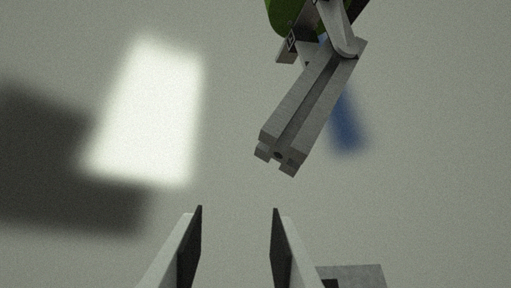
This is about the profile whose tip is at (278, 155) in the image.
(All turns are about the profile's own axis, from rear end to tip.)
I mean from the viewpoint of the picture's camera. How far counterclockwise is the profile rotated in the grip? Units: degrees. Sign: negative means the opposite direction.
10.2

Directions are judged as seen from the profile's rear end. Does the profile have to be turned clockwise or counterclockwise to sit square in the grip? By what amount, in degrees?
counterclockwise, 10.2°

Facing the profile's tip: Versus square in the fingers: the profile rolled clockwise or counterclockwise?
counterclockwise

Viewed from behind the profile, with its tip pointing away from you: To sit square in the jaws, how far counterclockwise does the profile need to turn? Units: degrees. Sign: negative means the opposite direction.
10.2
